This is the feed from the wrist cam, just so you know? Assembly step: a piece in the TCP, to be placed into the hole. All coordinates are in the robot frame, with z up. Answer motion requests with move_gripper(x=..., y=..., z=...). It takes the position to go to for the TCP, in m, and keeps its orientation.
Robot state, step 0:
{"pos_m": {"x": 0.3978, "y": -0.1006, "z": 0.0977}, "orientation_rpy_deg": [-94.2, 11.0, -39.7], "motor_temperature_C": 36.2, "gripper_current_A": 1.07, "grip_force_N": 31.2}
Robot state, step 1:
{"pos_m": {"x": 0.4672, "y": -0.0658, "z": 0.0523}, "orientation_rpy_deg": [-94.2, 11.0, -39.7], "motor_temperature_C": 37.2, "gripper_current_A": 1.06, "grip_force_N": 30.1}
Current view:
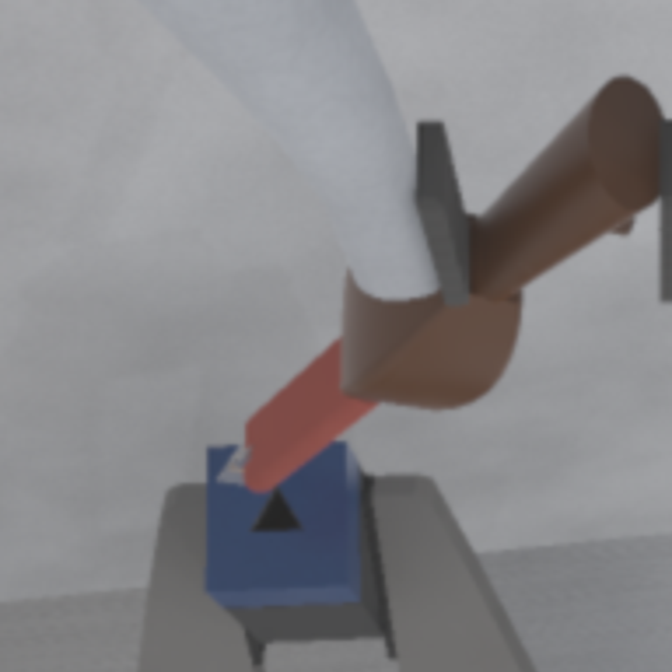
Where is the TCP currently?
{"x": 0.4672, "y": -0.0658, "z": 0.0523}

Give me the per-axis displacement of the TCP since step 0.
{"x": 0.0694, "y": 0.0348, "z": -0.0454}

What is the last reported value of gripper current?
1.06 A
